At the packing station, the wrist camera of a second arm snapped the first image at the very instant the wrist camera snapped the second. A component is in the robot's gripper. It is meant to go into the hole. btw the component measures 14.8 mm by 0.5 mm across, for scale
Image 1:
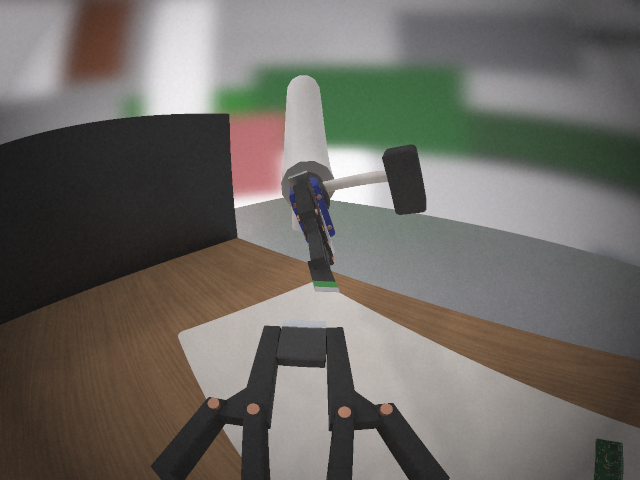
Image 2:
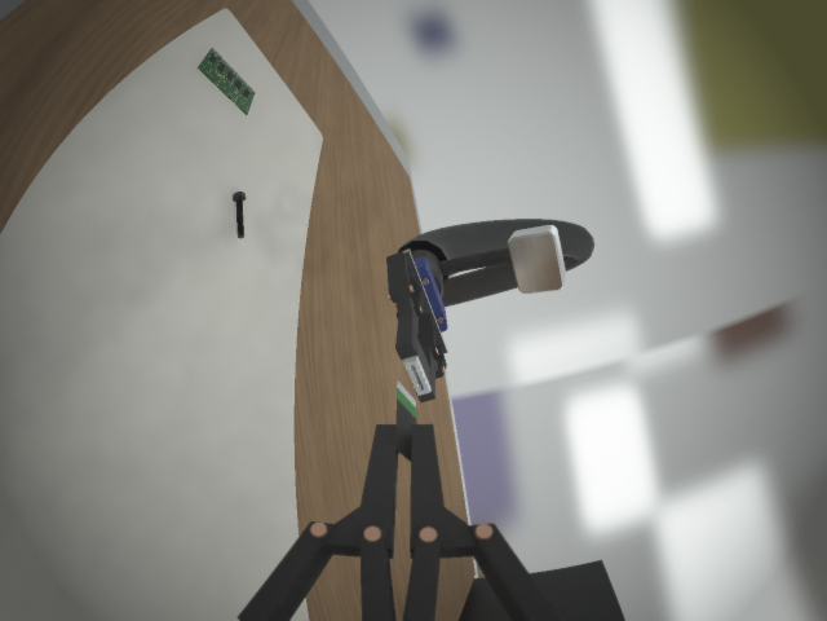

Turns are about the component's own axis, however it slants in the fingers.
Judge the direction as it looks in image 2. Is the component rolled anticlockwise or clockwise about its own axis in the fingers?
anticlockwise

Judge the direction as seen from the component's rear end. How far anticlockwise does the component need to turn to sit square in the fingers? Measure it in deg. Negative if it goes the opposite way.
-29

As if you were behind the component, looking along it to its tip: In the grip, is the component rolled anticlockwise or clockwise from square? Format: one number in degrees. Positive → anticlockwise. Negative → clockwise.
29

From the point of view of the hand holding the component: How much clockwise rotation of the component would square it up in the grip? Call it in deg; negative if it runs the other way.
29
